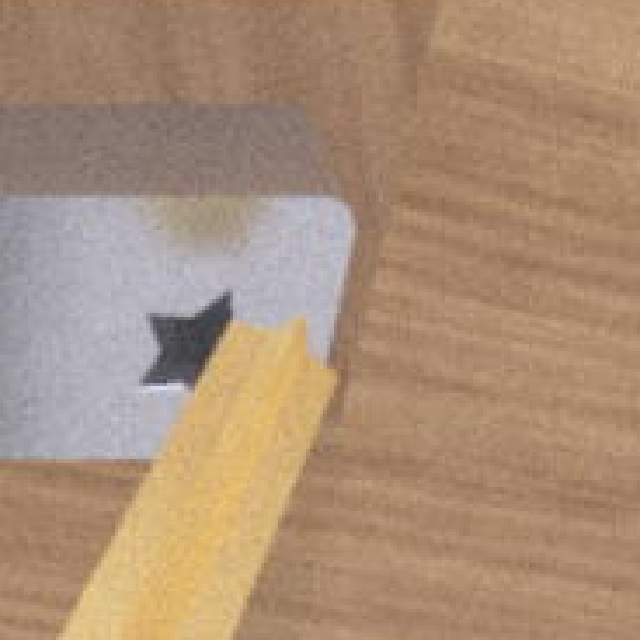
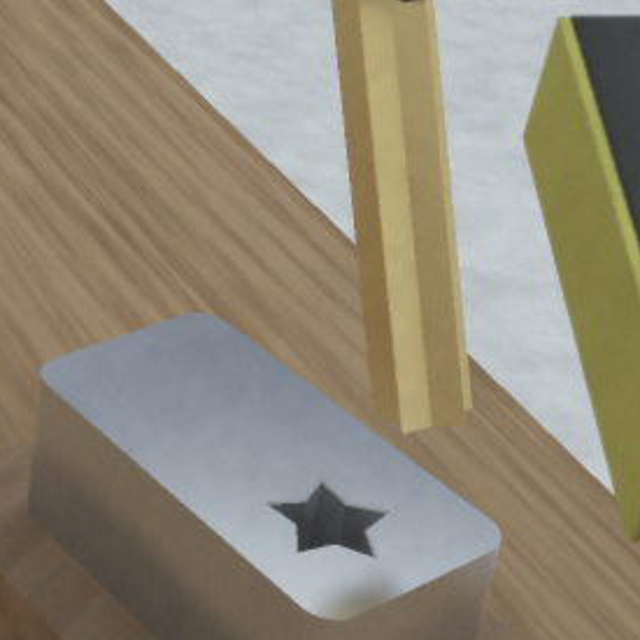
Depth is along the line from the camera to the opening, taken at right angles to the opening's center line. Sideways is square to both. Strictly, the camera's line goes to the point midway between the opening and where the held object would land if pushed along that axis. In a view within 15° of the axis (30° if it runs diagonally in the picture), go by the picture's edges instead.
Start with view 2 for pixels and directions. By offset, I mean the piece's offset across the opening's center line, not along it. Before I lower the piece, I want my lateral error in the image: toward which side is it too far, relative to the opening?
The right.
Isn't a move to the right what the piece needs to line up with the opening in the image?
No
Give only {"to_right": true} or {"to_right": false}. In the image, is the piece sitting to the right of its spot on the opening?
{"to_right": true}
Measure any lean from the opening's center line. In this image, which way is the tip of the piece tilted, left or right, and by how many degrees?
Right, 16.3 degrees
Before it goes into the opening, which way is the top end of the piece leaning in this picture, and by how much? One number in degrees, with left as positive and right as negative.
16.3°
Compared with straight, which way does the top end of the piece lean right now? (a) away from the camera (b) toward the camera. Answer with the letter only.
a
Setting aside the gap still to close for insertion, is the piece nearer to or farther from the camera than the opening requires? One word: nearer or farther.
farther
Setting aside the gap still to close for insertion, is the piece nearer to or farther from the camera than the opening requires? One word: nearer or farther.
farther
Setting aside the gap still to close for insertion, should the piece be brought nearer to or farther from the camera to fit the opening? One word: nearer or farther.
nearer
